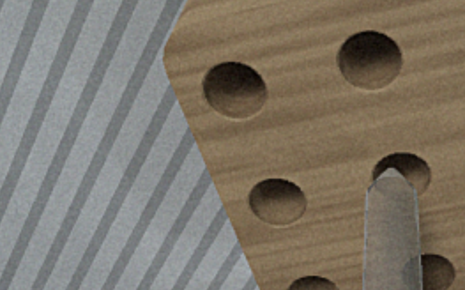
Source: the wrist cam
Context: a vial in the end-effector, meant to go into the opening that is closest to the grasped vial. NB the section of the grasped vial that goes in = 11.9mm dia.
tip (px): (391, 173)
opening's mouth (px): (401, 178)
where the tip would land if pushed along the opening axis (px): (391, 156)
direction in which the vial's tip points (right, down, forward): [-0.01, -0.60, 0.80]
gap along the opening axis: 0.73 cm
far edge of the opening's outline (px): (402, 202)
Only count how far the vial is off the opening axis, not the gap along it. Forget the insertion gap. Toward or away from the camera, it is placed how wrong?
Too much toward the camera
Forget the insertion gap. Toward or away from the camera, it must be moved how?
Away from the camera
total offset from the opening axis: 0.69 cm
